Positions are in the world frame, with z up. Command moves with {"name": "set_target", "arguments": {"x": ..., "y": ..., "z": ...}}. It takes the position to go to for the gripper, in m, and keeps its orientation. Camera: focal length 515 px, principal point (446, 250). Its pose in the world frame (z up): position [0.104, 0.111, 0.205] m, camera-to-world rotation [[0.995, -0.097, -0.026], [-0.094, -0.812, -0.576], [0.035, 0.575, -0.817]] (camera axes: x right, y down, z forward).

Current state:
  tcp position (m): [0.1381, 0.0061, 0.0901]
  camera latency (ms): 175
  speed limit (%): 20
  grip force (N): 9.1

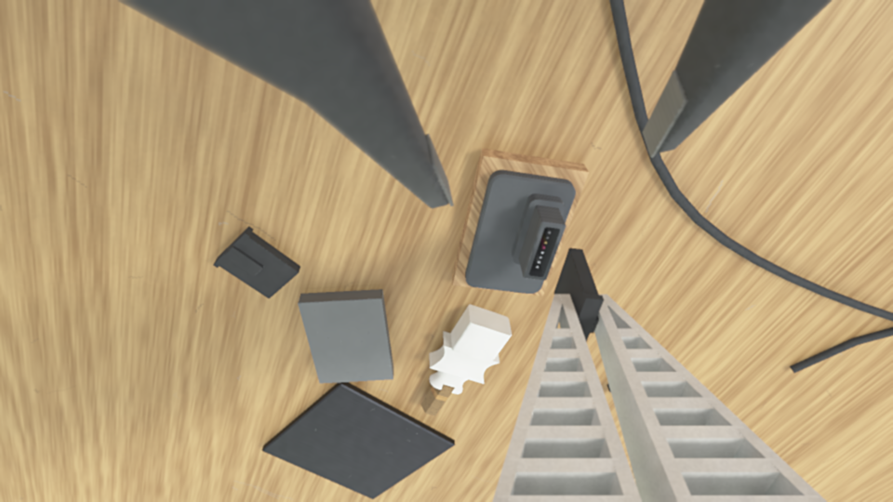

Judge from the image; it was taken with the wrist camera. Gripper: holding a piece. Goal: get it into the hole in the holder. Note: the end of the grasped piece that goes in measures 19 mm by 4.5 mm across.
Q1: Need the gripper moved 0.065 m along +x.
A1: {"name": "set_target", "arguments": {"x": 0.2031, "y": 0.0061, "z": 0.0901}}
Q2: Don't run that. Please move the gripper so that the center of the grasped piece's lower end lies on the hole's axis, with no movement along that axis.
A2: {"name": "set_target", "arguments": {"x": 0.1316, "y": 0.0099, "z": 0.0901}}
